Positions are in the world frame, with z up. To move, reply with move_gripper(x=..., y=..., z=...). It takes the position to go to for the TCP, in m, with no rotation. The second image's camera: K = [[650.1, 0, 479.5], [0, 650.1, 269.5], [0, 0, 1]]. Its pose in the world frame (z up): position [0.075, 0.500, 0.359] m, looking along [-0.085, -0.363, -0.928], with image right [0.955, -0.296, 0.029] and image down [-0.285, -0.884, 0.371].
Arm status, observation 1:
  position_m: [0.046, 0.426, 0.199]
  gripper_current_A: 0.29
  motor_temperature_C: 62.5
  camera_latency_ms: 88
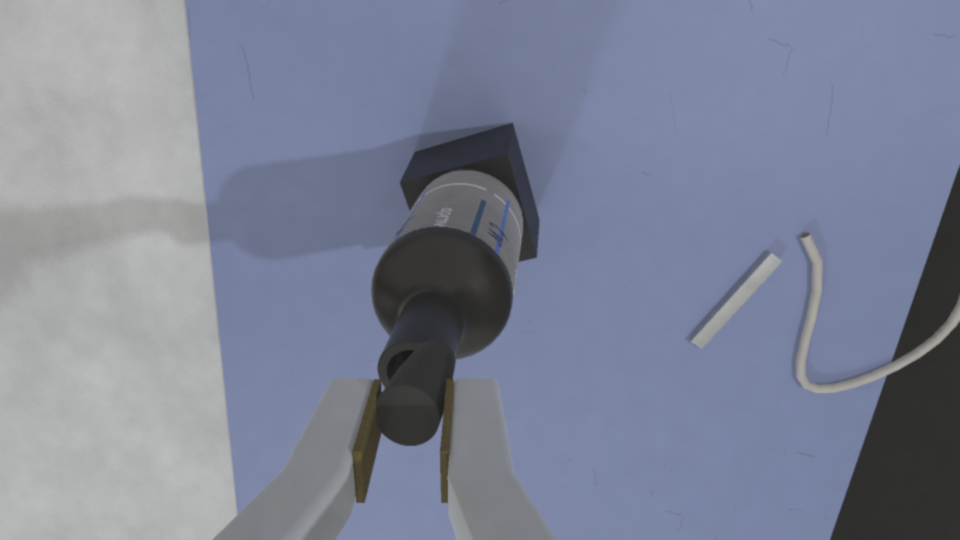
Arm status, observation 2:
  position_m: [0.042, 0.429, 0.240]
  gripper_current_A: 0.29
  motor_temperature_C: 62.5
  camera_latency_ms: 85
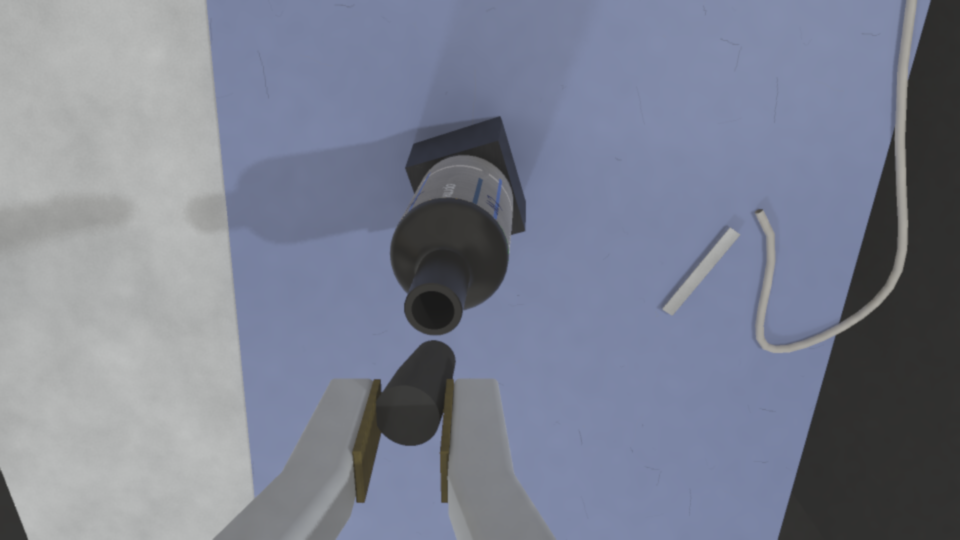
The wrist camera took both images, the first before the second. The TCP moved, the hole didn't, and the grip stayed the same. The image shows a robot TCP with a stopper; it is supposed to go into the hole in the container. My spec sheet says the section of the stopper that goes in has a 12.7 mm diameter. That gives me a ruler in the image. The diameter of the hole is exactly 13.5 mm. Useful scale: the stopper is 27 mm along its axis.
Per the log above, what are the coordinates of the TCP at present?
[0.042, 0.429, 0.240]
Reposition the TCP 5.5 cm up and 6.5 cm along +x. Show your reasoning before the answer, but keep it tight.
Now at [0.042, 0.429, 0.240]
Move by [0.065, 0.000, 0.055]
x: 0.042 + 0.065 = 0.107
y: 0.429 + 0.000 = 0.429
z: 0.240 + 0.055 = 0.295
Answer: move_gripper(x=0.107, y=0.429, z=0.295)
